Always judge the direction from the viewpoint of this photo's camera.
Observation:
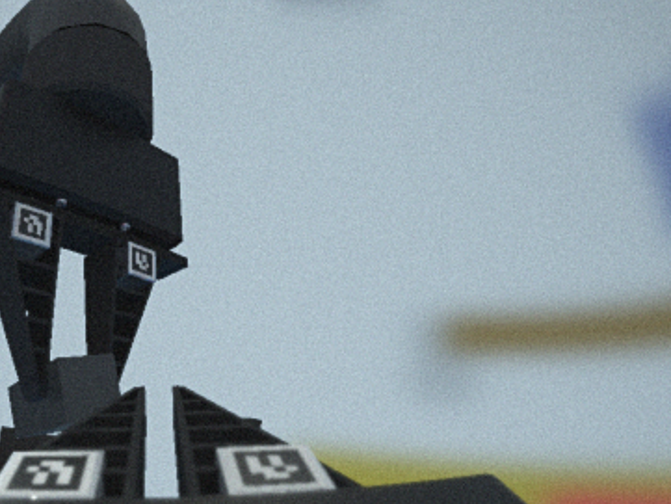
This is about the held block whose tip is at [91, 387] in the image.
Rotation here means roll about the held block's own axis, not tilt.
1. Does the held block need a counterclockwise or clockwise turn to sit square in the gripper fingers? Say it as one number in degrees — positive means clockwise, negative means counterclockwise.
11.1
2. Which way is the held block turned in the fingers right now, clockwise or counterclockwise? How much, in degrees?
counterclockwise, 11.1°
